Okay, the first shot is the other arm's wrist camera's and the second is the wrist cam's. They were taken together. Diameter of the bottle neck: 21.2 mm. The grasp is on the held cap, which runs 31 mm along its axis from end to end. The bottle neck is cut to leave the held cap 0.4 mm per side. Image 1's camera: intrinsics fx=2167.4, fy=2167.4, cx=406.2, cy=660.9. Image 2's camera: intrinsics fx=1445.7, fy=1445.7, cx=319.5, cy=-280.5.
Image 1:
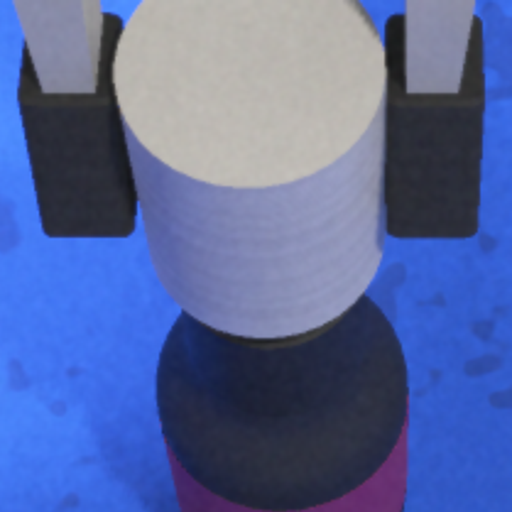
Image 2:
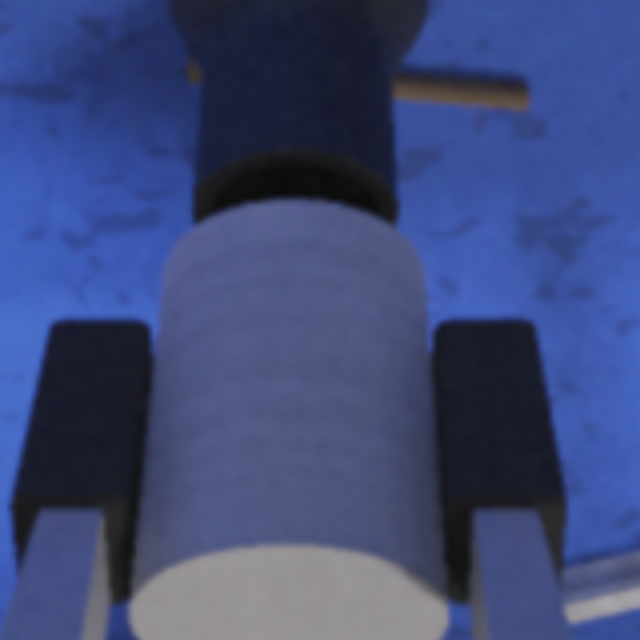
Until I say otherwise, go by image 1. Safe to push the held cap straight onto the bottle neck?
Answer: Yes. It's lined up and straight, so push it straight on.
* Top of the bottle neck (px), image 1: [269, 261]
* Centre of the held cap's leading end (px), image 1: [266, 232]
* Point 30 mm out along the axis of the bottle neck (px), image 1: [254, 109]
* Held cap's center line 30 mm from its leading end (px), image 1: [250, 71]
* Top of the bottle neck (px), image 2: [295, 217]
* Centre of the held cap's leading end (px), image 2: [294, 278]
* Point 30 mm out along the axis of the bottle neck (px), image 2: [290, 525]
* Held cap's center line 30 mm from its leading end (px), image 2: [289, 613]
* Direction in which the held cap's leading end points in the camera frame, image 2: [0.00, -0.59, 0.81]
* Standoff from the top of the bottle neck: 7 mm
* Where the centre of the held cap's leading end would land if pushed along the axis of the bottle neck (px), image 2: [295, 219]
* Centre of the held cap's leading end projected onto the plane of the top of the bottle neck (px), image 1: [269, 262]
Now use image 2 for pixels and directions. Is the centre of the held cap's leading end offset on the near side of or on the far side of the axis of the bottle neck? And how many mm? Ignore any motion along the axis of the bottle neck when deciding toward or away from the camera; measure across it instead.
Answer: 0 mm
